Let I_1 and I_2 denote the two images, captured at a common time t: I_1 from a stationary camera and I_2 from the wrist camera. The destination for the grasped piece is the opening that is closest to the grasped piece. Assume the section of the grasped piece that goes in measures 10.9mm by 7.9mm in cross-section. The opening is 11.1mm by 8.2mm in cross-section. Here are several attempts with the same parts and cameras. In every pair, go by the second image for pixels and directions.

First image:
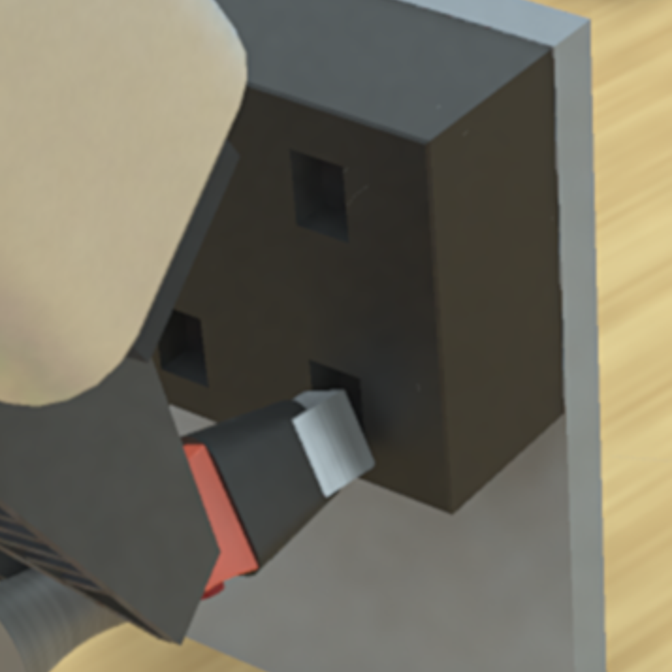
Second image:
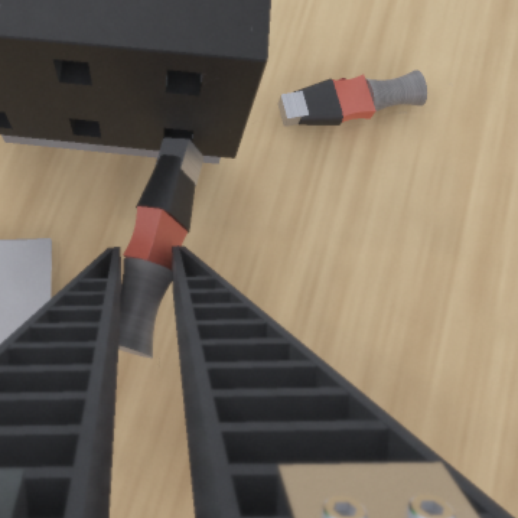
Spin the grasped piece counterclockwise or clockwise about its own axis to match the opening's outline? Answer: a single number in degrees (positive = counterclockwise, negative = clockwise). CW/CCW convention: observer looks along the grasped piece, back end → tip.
-27

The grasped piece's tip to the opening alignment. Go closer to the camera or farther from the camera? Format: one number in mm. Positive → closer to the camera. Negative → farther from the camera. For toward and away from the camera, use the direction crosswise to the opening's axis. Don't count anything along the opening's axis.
1.9

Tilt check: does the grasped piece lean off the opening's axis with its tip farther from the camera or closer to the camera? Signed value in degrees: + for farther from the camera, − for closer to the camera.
-1
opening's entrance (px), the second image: (178,137)
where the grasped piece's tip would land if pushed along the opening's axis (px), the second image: (184,141)

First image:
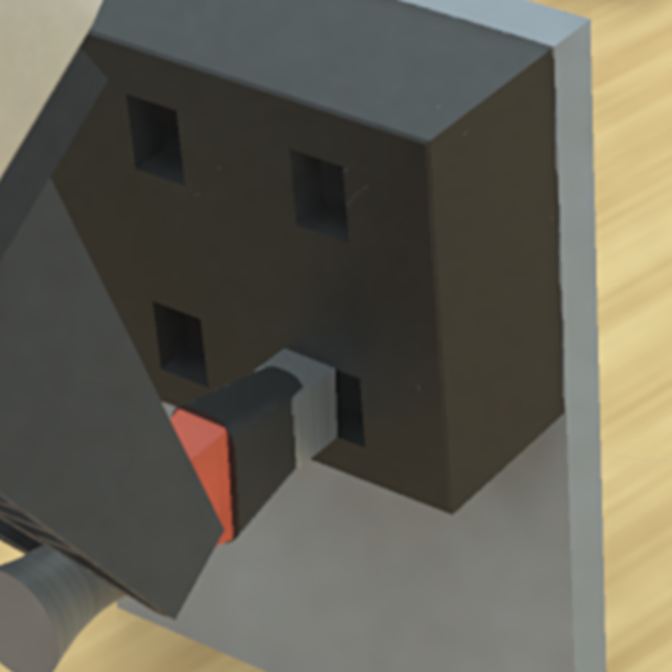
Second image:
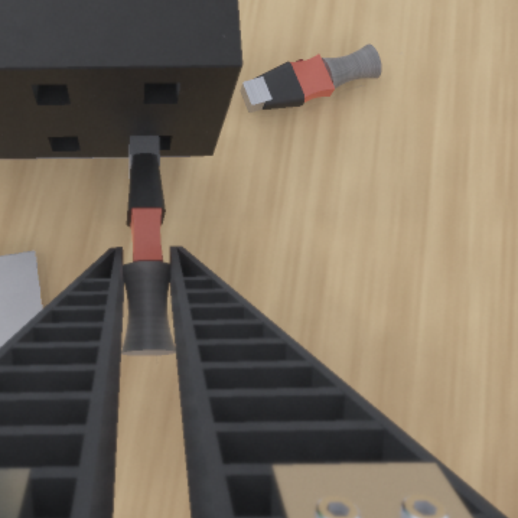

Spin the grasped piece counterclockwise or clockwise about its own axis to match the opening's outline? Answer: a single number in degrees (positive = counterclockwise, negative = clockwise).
2

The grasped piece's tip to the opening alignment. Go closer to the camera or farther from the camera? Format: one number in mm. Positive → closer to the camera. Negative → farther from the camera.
-0.8

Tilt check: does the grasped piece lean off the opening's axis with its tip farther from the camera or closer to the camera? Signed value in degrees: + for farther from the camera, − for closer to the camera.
2
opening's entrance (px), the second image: (156,143)
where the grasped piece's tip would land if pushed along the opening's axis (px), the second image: (143,142)
